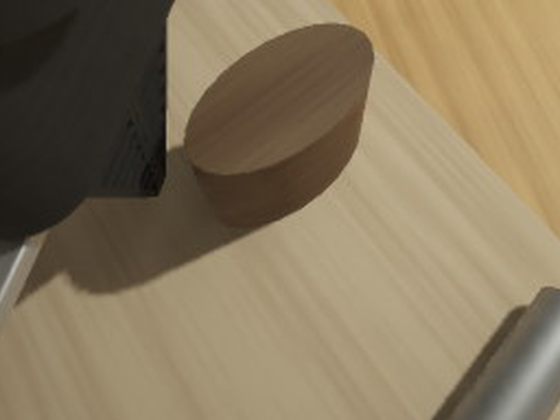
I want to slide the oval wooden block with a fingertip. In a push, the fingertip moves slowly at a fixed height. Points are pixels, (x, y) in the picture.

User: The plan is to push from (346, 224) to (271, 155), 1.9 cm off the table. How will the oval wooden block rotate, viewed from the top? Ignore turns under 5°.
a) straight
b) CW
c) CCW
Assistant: b
